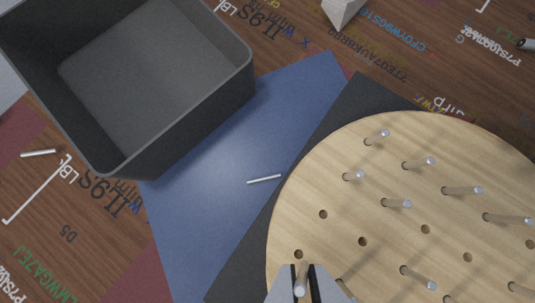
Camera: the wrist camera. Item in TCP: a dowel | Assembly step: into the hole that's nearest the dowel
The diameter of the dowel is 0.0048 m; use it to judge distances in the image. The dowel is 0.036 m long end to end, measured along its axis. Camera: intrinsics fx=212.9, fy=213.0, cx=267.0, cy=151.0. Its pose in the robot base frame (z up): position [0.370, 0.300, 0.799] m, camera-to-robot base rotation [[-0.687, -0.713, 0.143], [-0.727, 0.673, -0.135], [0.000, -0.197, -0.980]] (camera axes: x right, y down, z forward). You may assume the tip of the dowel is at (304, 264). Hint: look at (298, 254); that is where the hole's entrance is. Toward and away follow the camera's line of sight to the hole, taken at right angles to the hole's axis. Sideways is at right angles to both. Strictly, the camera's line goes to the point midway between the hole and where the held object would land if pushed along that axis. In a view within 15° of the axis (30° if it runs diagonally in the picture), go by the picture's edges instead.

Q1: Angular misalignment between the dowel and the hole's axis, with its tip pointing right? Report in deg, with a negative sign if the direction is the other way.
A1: 9.9
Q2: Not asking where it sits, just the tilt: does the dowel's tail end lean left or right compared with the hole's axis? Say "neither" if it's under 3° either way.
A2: Left
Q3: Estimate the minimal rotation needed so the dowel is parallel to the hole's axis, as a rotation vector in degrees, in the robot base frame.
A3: [8, -10, 0]
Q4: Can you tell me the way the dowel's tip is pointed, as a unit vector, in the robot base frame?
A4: [-0.17, -0.13, -0.98]
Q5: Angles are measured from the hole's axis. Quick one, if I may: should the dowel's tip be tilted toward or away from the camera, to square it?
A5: Toward
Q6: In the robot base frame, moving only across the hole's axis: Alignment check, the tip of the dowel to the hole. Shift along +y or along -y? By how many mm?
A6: +y, 0.3 mm
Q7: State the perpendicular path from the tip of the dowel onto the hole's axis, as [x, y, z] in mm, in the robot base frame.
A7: [-0.4, 0.3, 0.0]
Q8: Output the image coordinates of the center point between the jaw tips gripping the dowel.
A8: (301, 267)
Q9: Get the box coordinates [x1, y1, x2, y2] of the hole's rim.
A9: [294, 249, 303, 259]
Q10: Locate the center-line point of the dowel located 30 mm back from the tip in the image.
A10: (300, 285)
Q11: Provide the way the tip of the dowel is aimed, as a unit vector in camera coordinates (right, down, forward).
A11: [0.21, 0.23, 0.95]
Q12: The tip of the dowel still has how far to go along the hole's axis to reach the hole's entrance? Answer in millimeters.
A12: 22.2 mm
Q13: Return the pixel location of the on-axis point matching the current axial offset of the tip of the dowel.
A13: (304, 265)
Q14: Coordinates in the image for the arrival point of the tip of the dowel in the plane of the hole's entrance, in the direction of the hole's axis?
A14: (298, 253)
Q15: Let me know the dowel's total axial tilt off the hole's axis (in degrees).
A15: 12.6°
